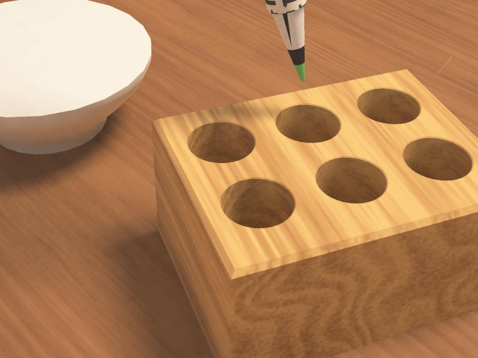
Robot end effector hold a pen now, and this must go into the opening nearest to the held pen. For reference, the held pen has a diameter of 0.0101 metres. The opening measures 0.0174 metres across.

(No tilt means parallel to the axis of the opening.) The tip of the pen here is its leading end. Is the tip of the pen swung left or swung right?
It's swung right.

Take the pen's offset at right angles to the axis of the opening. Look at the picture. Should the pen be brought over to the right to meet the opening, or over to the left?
right

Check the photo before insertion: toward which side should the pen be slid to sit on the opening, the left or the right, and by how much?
The right, 2.4 mm

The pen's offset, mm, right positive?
-2.4 mm

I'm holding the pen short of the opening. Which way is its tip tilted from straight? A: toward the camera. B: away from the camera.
A

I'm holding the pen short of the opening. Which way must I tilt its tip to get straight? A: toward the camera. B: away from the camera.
B

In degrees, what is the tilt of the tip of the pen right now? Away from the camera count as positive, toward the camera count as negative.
-7°

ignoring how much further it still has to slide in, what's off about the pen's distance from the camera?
it's too far
